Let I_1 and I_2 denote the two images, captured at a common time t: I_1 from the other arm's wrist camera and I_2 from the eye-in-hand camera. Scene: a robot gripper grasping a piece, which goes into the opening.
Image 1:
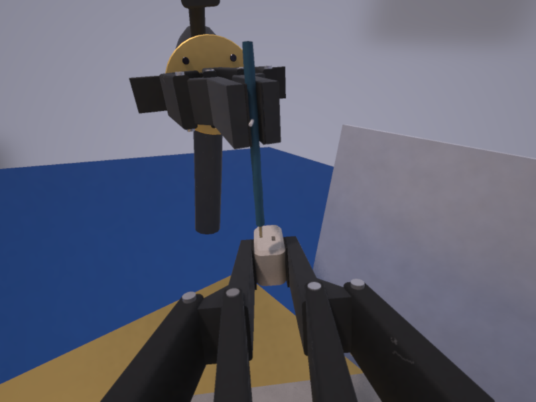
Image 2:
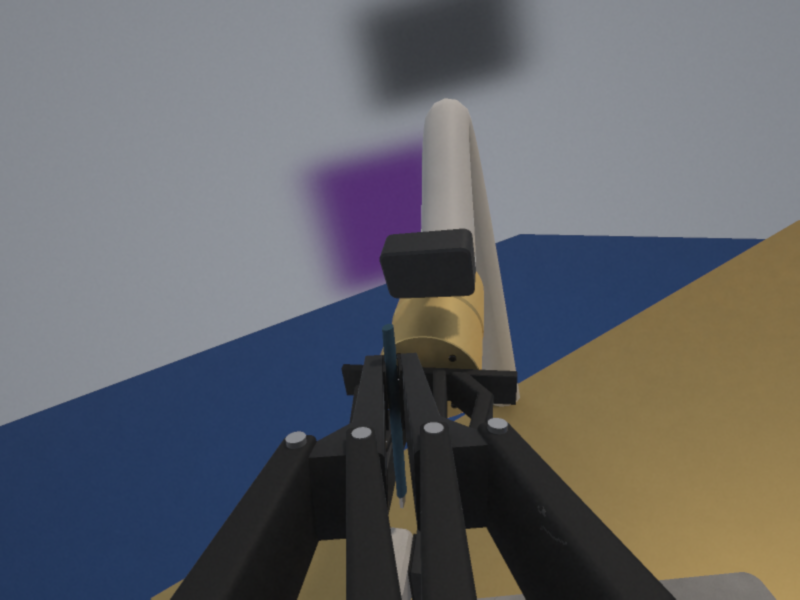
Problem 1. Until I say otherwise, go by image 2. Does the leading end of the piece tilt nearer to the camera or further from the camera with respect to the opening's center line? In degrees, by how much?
nearer, 1°
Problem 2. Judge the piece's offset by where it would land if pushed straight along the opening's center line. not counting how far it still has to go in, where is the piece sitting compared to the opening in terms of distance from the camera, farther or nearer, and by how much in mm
farther, 11 mm
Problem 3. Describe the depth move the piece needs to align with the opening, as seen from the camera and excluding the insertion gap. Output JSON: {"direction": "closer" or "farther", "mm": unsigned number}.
{"direction": "closer", "mm": 11}
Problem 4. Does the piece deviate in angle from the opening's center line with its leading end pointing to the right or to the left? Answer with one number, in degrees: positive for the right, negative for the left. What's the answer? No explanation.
0
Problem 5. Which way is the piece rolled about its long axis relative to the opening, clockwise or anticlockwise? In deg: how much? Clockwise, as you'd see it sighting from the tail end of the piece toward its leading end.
clockwise, 3°
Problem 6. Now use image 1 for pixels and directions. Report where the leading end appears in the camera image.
(261, 235)
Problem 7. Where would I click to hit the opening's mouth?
(273, 238)
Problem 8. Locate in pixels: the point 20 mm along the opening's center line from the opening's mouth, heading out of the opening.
(271, 204)
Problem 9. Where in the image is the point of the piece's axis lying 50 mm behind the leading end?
(253, 126)
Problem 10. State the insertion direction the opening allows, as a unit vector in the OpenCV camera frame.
[0.06, 0.92, 0.39]
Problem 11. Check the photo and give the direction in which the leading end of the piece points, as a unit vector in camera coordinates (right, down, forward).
[0.05, 0.91, 0.41]
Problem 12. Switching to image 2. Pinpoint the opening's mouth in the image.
(382, 551)
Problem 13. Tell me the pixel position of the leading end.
(402, 504)
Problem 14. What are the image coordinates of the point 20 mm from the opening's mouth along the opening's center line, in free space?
(378, 512)
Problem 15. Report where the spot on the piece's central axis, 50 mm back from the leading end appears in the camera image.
(393, 398)
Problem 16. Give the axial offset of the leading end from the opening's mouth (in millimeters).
10 mm
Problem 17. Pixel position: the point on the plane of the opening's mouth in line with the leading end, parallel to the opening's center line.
(404, 523)
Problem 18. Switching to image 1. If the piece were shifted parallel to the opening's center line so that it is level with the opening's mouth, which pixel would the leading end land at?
(262, 254)
